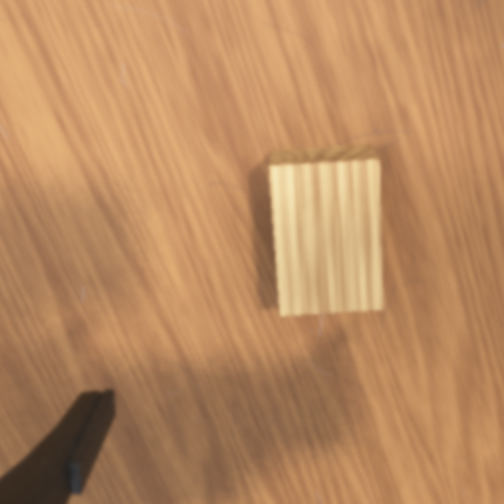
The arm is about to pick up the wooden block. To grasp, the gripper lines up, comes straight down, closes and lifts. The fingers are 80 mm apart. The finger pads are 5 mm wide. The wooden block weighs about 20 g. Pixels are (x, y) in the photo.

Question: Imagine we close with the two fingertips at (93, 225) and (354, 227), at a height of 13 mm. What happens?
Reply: A finger hits the wooden block on the way in.
